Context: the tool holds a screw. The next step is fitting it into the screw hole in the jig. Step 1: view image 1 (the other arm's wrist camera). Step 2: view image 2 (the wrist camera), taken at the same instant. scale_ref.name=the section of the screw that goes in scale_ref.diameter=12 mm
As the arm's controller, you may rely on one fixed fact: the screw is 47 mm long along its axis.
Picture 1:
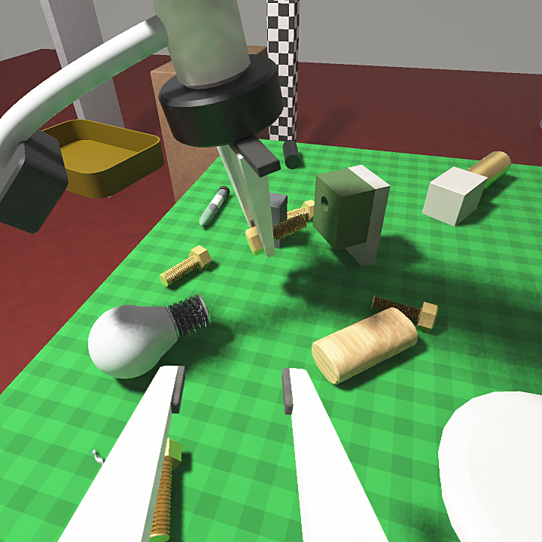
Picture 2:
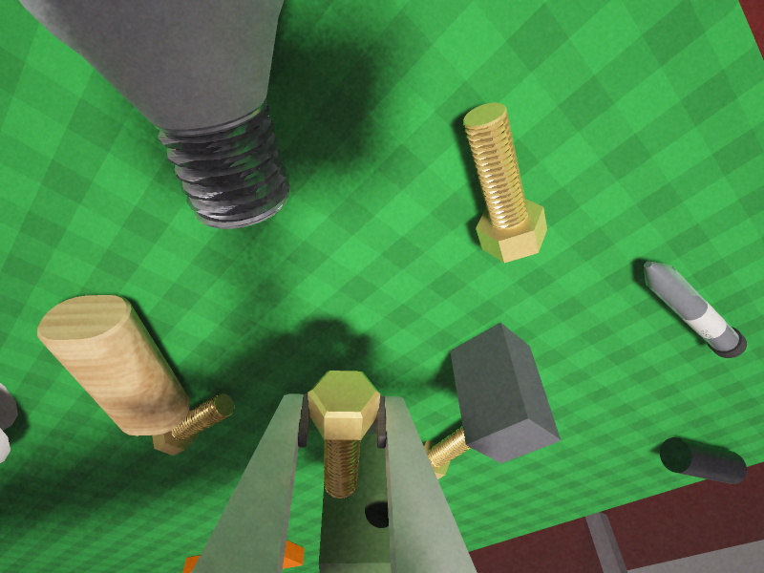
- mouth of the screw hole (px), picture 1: (324, 203)
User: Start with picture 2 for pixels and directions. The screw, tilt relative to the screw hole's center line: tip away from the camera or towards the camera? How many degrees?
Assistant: 11° towards
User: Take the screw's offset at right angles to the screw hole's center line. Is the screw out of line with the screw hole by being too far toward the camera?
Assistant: Yes
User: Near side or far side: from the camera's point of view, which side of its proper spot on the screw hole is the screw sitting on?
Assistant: Near side
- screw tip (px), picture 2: (340, 483)
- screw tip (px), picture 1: (304, 220)
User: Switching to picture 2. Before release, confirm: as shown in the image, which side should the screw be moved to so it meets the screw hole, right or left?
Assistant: Right
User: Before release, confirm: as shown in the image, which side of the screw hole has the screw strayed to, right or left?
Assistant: Left
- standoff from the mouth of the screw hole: 27.1 mm
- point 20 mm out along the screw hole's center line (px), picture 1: (303, 208)
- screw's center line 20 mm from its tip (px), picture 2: (342, 447)
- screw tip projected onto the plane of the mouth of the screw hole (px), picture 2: (339, 510)
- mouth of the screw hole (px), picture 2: (381, 510)
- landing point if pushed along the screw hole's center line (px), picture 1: (334, 213)
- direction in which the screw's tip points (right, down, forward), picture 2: [-0.08, 0.83, 0.55]
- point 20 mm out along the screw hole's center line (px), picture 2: (384, 491)
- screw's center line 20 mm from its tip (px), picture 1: (281, 230)
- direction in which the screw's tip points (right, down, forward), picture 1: [0.91, -0.40, 0.15]
